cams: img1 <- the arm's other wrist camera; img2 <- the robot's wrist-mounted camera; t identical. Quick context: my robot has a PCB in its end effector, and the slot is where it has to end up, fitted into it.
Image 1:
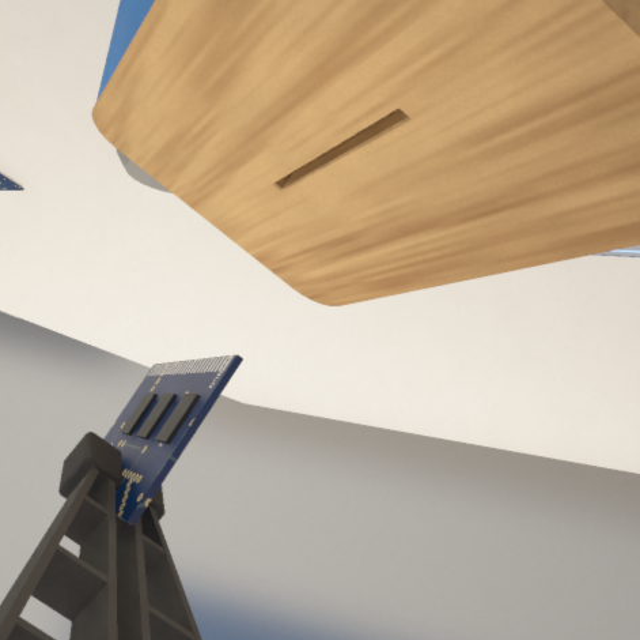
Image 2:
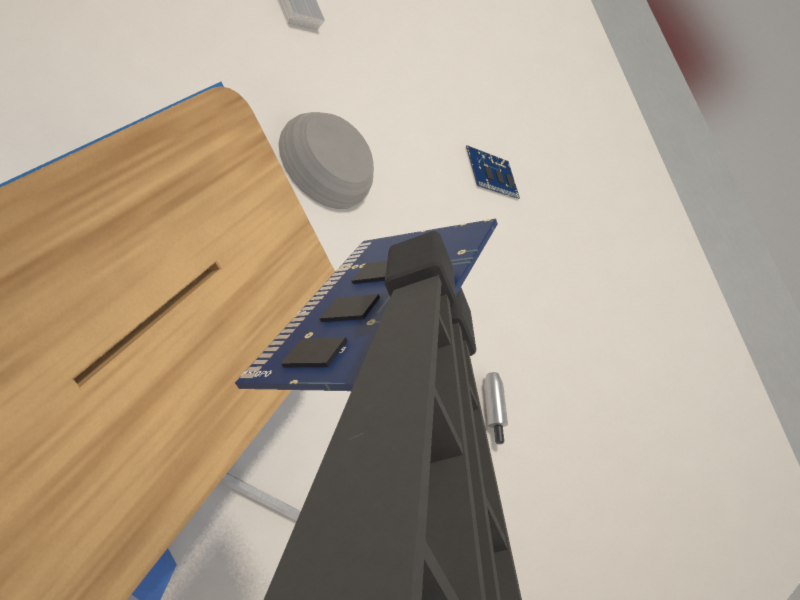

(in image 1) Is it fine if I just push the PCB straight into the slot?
Yes. It's lined up and straight, so push it straight in.
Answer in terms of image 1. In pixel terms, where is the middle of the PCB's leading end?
(192, 361)
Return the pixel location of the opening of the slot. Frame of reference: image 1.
(330, 156)
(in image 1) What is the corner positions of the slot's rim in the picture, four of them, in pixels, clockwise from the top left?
(273, 184), (398, 109), (408, 118), (281, 190)
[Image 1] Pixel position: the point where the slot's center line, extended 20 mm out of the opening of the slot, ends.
(286, 223)
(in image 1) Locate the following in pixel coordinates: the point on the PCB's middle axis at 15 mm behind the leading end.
(155, 416)
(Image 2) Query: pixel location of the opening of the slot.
(156, 317)
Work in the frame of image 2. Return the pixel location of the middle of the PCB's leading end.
(309, 303)
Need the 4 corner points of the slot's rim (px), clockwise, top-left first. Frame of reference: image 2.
(74, 379), (216, 262), (220, 269), (80, 387)
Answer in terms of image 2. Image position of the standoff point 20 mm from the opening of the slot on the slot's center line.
(200, 313)
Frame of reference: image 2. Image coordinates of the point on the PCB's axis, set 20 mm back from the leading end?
(380, 297)
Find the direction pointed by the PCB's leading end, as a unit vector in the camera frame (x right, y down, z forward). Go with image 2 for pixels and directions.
[-0.83, 0.09, 0.55]
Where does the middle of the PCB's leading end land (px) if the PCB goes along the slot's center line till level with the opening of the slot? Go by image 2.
(157, 318)
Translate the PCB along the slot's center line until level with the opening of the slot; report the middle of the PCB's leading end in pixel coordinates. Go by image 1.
(329, 155)
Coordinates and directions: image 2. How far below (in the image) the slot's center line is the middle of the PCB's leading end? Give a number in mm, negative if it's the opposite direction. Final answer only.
0.3
